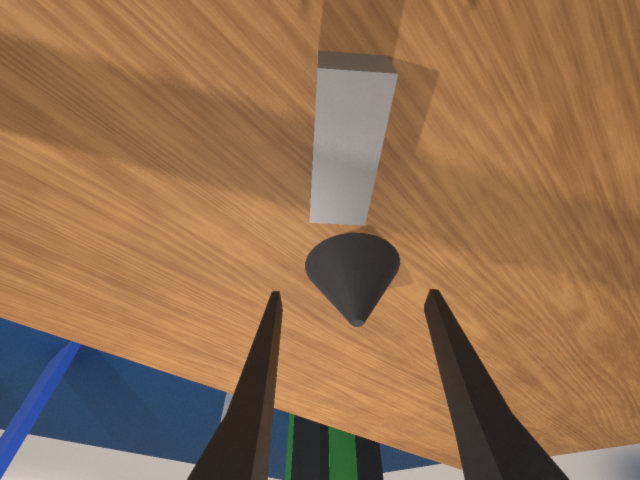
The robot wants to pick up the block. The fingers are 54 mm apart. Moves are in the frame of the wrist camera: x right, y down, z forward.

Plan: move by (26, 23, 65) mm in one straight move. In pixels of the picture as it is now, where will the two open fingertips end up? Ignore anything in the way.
(339, 316) and (432, 316)

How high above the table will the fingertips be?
52 mm

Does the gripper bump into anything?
No.
